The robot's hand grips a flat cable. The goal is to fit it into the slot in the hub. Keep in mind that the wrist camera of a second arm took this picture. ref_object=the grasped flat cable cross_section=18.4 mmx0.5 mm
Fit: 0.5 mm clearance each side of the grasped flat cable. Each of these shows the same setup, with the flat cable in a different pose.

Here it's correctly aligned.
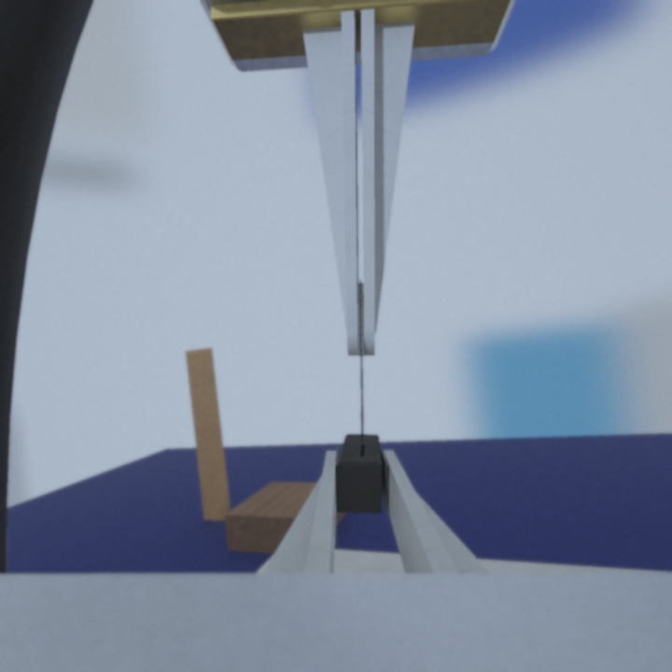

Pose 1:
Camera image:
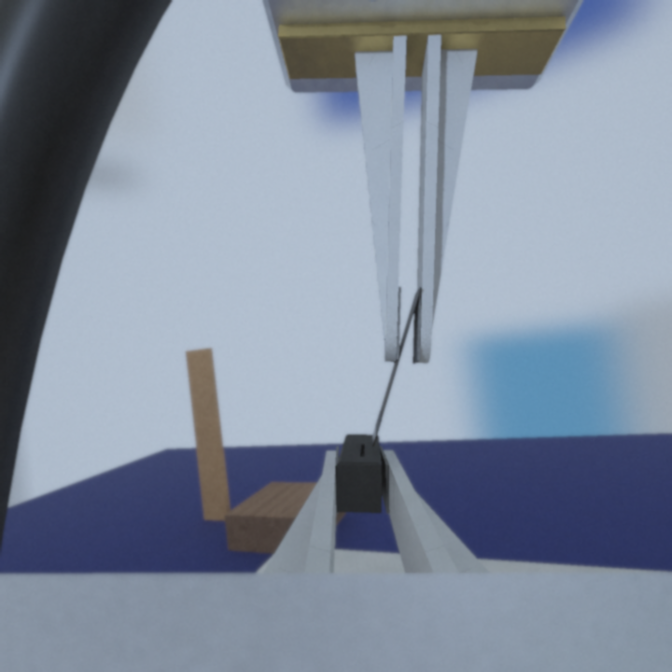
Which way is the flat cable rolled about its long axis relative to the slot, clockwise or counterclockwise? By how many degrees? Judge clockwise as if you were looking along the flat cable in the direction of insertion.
0.0 deg

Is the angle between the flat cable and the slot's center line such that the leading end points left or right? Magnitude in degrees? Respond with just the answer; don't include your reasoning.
left, 17.2 deg

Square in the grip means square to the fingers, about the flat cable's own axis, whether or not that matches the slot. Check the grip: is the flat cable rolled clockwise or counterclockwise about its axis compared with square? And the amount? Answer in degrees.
counterclockwise, 0.2 deg

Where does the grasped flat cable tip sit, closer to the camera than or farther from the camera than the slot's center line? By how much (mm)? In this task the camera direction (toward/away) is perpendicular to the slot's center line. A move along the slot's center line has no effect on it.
closer, 2.4 mm

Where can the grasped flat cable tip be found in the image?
(373, 440)

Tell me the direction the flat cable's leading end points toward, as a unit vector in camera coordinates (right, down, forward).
[-0.29, 0.96, 0.00]

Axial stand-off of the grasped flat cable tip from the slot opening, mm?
4.0 mm

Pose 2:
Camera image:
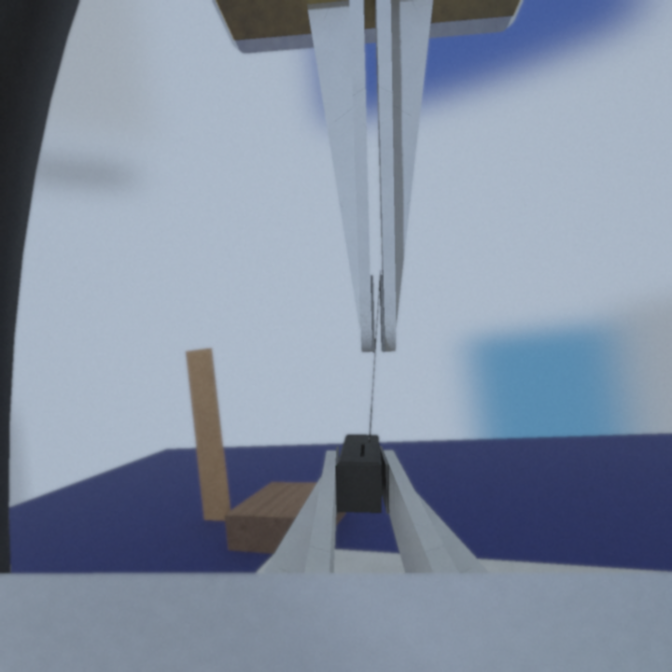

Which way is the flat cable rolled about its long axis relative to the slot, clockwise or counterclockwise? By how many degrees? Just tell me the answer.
0.0 deg

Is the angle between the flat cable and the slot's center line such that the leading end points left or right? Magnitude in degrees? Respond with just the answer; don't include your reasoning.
left, 4.3 deg

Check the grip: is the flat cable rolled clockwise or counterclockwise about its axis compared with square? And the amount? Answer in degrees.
counterclockwise, 0.2 deg

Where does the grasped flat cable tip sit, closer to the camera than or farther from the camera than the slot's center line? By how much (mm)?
closer, 9.8 mm

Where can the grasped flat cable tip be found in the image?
(369, 438)

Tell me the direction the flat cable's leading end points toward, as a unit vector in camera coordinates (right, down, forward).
[-0.07, 0.99, -0.08]

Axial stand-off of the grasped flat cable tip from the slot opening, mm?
6.4 mm

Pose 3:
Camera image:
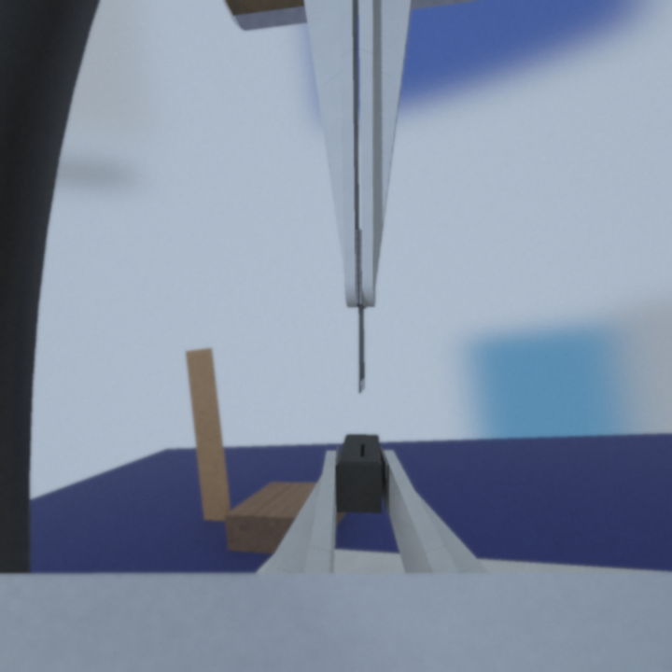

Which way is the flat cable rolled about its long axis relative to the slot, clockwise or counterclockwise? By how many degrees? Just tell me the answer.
clockwise, 3.8 deg

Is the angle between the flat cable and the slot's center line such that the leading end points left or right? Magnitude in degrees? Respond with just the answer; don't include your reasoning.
0.0 deg

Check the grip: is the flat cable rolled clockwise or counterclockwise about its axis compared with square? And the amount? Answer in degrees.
0.0 deg

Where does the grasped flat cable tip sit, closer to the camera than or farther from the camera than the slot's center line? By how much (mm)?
closer, 5.1 mm

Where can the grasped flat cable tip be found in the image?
(362, 390)

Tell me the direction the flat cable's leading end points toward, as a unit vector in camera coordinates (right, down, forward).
[0.01, 1.00, -0.03]

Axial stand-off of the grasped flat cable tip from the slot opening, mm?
22.6 mm

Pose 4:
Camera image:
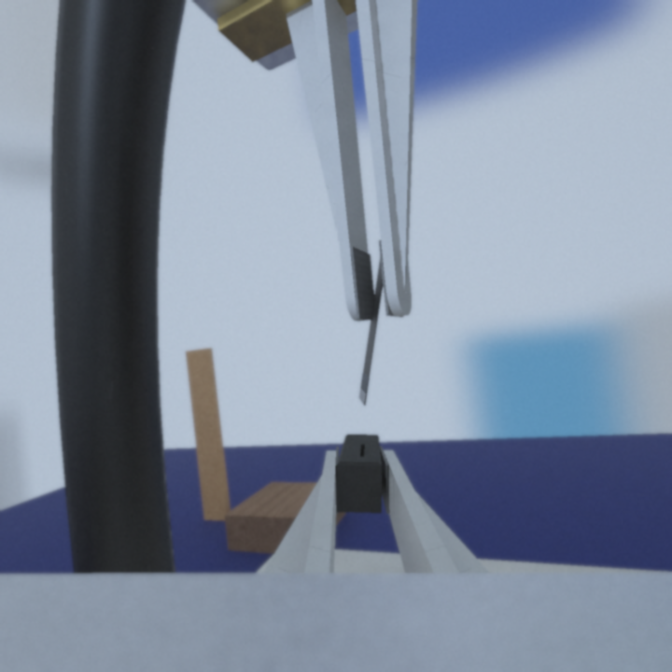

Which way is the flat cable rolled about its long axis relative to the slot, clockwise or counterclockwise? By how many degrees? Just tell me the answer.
counterclockwise, 7.6 deg

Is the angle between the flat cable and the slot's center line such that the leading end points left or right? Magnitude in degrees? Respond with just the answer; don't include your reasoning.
left, 9.0 deg

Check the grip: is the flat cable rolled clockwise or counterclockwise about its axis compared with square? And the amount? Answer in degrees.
counterclockwise, 29.9 deg

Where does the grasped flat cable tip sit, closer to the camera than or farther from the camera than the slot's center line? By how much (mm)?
closer, 3.4 mm

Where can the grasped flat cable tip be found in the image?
(361, 401)

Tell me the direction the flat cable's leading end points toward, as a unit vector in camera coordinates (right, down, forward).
[-0.15, 0.99, -0.01]

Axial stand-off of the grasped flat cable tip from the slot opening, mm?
18.4 mm

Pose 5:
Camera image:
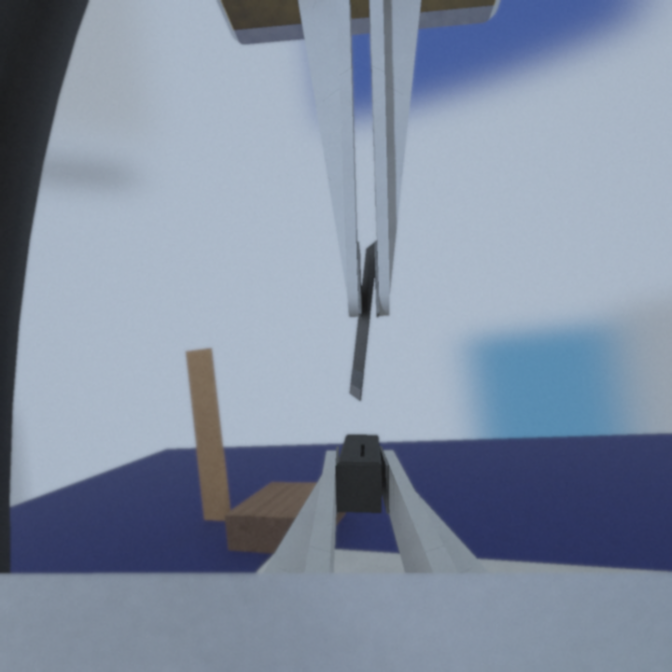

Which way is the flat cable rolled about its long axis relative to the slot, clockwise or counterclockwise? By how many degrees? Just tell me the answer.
counterclockwise, 15.2 deg

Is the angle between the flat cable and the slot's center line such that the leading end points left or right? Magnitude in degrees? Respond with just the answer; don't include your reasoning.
left, 7.0 deg

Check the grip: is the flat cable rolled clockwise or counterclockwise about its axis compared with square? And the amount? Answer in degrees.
counterclockwise, 15.1 deg

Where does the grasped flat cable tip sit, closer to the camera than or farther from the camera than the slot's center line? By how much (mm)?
closer, 1.0 mm

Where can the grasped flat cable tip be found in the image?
(354, 397)

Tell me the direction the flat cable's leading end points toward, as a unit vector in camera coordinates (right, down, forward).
[-0.11, 0.99, 0.00]

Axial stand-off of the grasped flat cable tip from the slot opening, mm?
19.6 mm

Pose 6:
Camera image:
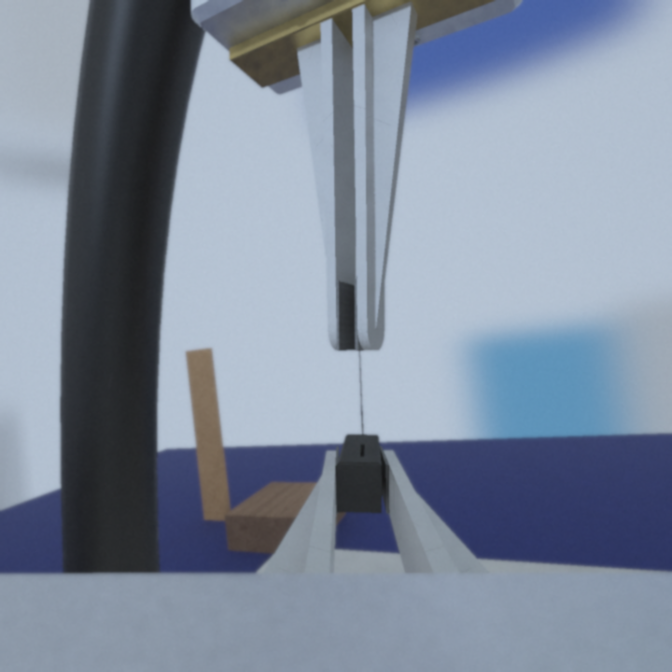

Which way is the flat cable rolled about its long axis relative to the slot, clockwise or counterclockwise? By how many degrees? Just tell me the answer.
counterclockwise, 2.4 deg

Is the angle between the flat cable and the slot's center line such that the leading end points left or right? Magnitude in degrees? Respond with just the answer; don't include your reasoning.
right, 1.6 deg

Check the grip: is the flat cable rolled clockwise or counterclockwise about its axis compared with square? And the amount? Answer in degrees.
counterclockwise, 25.5 deg

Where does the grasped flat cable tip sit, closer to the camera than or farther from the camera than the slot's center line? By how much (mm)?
0.0 mm

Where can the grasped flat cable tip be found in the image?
(362, 431)

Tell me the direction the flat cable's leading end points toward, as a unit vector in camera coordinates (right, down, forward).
[0.03, 0.99, -0.10]

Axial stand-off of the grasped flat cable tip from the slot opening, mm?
6.8 mm

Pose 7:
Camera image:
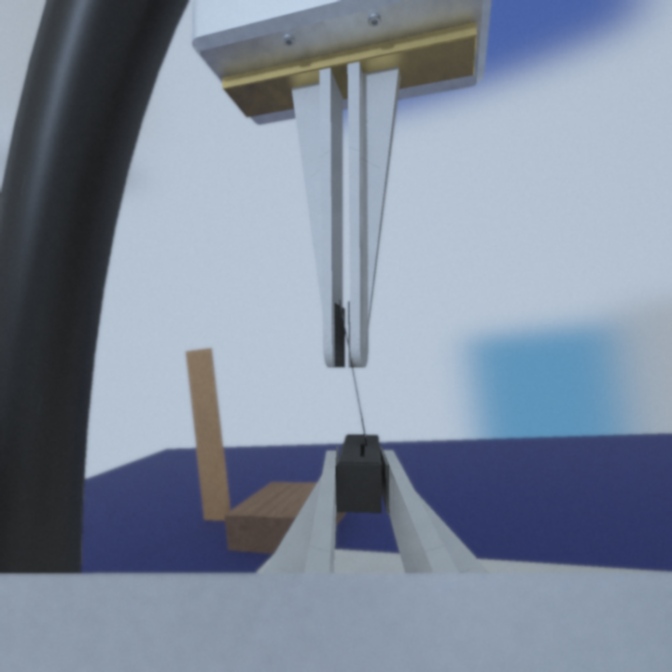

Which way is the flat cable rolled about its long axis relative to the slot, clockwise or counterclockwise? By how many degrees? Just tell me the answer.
counterclockwise, 2.3 deg

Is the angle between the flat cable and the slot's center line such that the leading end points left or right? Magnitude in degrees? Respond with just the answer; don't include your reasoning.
right, 10.0 deg

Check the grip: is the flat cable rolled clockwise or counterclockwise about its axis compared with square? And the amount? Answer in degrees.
counterclockwise, 13.3 deg

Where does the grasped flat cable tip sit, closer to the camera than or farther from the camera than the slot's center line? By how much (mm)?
farther, 13.6 mm

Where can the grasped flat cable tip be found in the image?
(366, 440)

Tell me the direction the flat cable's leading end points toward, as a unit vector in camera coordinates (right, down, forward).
[0.18, 0.98, -0.04]

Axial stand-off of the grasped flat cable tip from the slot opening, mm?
0.2 mm
